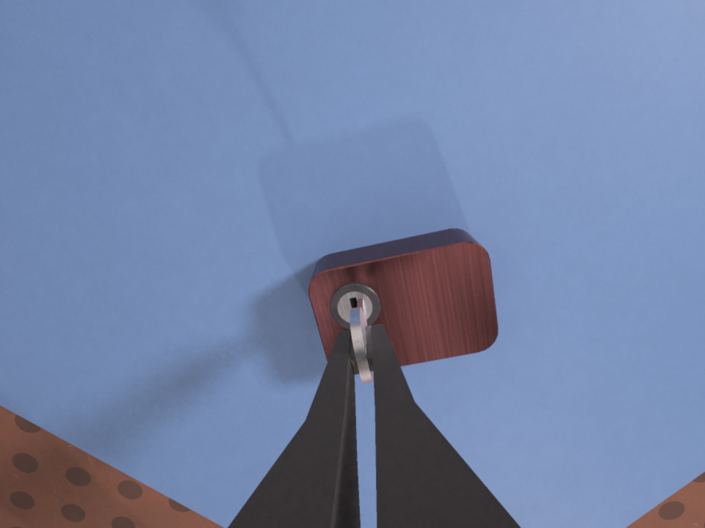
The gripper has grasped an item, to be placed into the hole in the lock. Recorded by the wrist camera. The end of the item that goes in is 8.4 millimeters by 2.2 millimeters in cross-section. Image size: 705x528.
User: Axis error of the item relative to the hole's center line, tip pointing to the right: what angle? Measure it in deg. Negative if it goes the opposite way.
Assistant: 0

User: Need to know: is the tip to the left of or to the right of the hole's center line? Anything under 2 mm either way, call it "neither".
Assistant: right

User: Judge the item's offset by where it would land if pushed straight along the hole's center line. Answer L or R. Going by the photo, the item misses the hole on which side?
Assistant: R

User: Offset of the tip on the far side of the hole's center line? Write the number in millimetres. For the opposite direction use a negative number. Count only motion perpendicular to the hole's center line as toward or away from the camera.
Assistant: -2.5

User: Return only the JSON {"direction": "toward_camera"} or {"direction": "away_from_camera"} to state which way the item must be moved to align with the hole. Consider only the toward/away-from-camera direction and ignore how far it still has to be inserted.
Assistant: {"direction": "away_from_camera"}

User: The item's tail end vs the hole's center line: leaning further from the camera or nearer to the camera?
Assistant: nearer

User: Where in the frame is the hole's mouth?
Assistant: [355, 307]

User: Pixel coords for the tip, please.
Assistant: [362, 305]

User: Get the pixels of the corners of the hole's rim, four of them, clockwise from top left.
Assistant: [349, 298], [356, 297], [360, 316], [353, 318]

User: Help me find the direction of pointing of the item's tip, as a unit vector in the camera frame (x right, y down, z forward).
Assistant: [0.02, -0.29, 0.96]

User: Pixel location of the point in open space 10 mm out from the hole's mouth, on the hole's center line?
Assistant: [354, 318]

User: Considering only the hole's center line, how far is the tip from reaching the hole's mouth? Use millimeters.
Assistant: 3.1 mm

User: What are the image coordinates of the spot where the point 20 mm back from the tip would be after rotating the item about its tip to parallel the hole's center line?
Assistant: [362, 329]

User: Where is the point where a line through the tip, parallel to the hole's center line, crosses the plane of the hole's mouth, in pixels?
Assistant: [362, 302]
